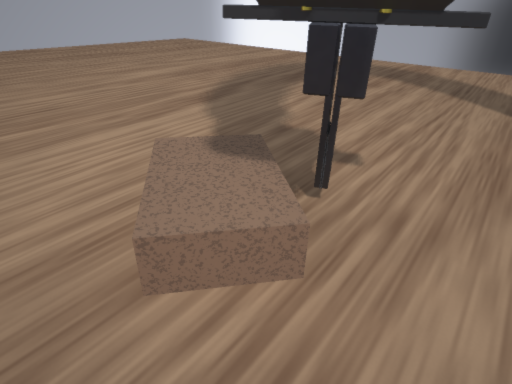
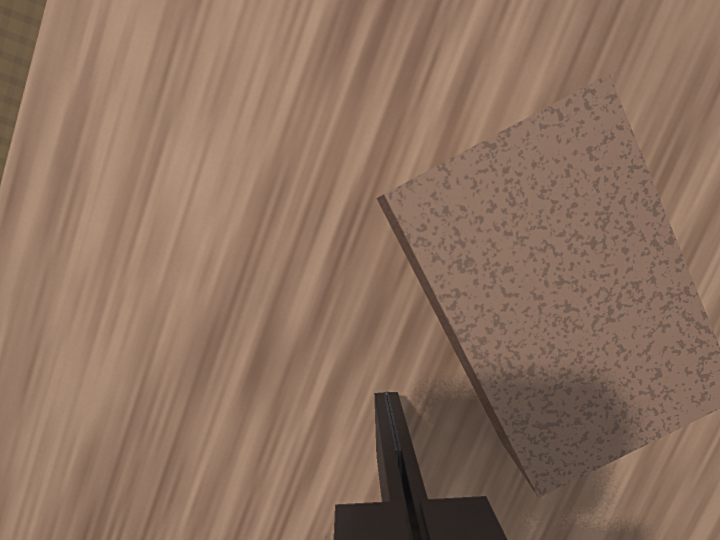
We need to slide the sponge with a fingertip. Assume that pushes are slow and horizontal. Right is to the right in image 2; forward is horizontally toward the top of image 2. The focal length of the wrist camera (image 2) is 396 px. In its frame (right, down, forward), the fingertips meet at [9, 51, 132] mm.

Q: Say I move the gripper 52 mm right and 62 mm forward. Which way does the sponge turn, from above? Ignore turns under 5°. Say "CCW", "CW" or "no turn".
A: CW

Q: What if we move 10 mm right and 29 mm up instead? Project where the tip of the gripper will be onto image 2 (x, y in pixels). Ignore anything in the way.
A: [434, 481]
